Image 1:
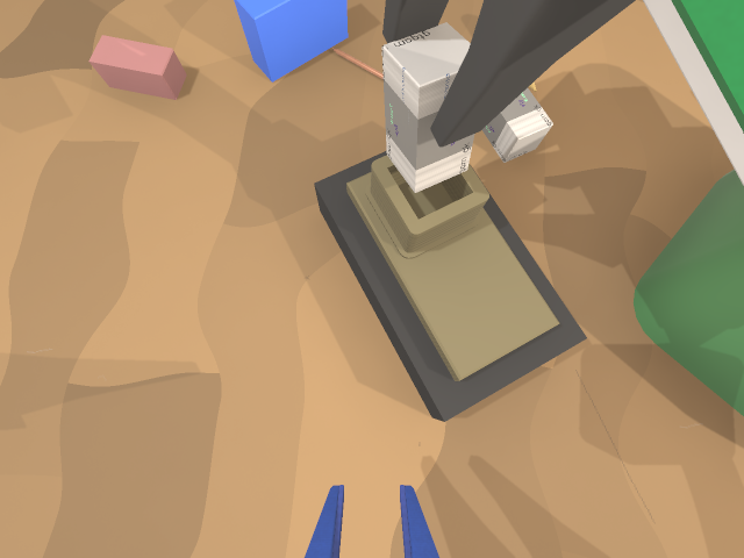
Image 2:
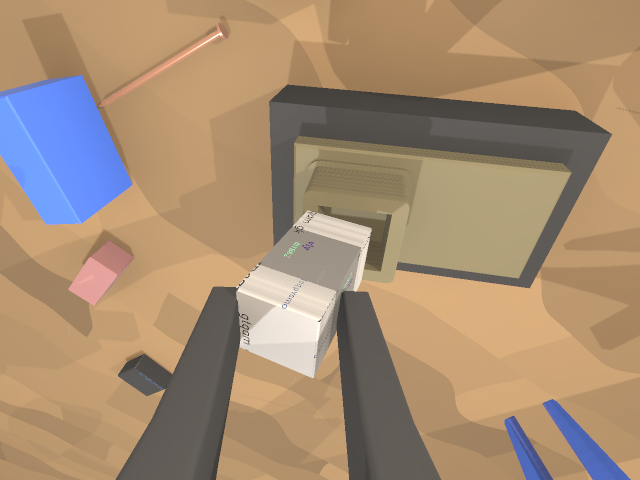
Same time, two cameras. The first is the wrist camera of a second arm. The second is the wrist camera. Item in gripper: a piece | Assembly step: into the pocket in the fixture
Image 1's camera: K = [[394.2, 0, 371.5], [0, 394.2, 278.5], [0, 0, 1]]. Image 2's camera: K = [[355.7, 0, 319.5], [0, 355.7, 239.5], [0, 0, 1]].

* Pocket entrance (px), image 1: (430, 180)
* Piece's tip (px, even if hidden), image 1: (426, 163)
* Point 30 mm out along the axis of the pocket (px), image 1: (447, 127)
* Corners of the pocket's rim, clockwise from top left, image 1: (387, 168), (440, 143), (473, 192), (418, 219)
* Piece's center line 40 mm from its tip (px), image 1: (433, 54)
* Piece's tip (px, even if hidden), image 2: (335, 245)
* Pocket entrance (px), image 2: (351, 240)
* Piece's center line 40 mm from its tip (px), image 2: (276, 333)
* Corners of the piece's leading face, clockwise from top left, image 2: (309, 211), (370, 228), (360, 278), (305, 260)
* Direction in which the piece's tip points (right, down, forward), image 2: [0.38, -0.51, 0.77]
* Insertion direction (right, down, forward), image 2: [0.16, -0.57, 0.81]
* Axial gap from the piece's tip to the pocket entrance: 4.5 mm
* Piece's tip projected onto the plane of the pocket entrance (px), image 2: (337, 237)
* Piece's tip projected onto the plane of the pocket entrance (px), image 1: (424, 170)
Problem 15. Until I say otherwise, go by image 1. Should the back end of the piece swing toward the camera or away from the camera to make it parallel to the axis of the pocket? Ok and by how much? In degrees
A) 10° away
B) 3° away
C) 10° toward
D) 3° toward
C
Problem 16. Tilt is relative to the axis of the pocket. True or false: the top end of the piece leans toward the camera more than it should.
False
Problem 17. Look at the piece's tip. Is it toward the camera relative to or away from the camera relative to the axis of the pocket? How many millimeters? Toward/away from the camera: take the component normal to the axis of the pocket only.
Away, 3.4 mm
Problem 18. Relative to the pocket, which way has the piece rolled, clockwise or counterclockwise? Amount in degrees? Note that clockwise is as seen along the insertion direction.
Clockwise, 2°
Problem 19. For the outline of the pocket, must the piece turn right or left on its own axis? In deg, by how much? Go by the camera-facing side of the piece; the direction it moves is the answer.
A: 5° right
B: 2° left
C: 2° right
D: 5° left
C
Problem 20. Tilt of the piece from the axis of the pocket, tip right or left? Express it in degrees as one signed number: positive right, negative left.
9
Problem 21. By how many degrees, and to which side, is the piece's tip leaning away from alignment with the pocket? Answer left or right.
9 degrees, right
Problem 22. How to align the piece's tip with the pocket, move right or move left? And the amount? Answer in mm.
Right, 3.1 mm
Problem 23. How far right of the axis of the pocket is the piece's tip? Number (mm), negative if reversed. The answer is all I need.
-3.1
